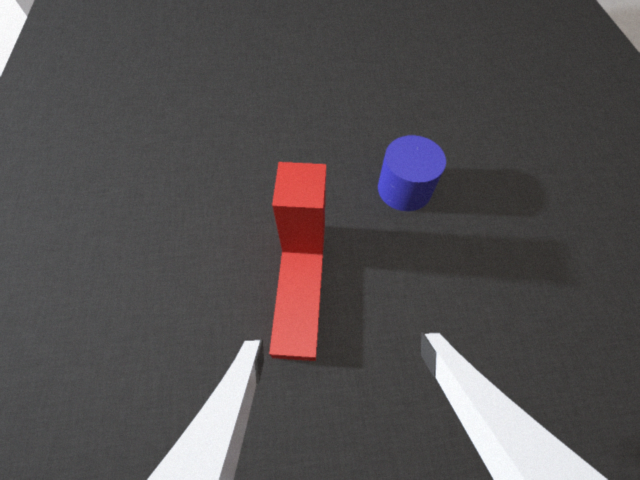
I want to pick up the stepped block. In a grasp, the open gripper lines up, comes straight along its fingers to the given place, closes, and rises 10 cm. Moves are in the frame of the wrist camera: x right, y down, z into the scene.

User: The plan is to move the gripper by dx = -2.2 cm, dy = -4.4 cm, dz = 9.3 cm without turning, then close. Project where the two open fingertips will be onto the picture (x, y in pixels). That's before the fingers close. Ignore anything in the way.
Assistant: (251, 239) and (347, 235)

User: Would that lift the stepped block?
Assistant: Yes

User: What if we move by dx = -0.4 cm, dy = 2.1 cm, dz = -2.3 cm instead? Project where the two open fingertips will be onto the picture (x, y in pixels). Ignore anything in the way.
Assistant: (239, 434) and (427, 425)

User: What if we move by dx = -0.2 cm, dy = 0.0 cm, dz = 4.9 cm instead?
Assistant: (273, 322) and (391, 318)

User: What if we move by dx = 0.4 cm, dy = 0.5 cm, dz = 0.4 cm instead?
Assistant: (275, 359) and (428, 353)

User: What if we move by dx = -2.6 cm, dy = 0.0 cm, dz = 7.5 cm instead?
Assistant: (239, 312) and (343, 308)

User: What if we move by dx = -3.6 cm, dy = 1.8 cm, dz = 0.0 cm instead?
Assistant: (173, 394) and (331, 387)

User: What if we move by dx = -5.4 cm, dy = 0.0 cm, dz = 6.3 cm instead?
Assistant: (186, 316) and (296, 312)

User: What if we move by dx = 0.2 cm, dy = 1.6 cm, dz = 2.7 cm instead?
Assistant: (275, 365) and (408, 360)
